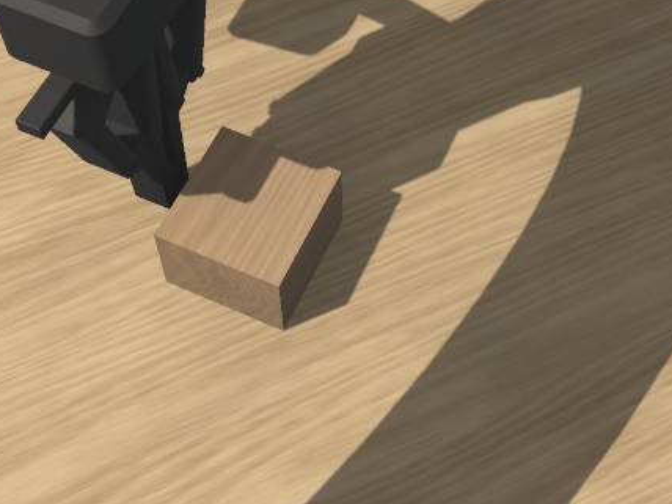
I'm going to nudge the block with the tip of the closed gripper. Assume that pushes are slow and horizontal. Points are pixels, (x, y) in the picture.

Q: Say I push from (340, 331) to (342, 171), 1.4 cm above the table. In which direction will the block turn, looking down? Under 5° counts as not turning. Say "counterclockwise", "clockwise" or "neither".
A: counterclockwise
